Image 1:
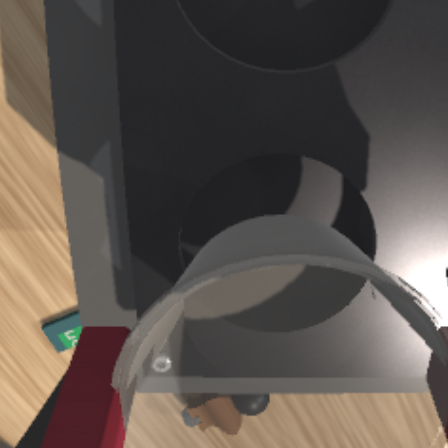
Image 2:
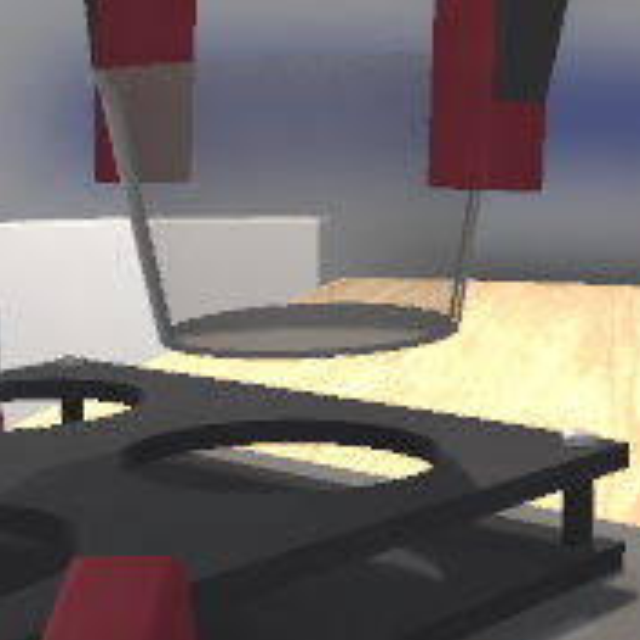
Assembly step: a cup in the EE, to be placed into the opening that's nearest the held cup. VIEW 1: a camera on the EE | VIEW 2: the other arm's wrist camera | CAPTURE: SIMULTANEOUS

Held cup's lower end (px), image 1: [278, 308]
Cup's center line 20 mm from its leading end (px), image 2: [304, 195]
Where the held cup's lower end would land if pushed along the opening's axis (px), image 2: [310, 445]
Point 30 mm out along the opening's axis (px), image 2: [276, 247]
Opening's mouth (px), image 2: [278, 452]
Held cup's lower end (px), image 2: [309, 331]
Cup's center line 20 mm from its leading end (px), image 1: [283, 357]
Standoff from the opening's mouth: 17 mm
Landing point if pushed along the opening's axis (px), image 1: [275, 272]
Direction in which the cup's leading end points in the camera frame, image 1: [0.00, -0.51, 0.86]
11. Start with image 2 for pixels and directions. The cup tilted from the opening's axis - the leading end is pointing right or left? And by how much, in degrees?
2 deg right
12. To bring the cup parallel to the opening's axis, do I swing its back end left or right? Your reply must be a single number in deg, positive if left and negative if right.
-2
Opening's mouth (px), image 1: [278, 249]
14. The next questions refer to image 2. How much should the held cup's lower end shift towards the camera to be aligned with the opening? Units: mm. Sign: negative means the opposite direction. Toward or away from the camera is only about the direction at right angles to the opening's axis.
4
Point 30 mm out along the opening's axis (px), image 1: [285, 314]
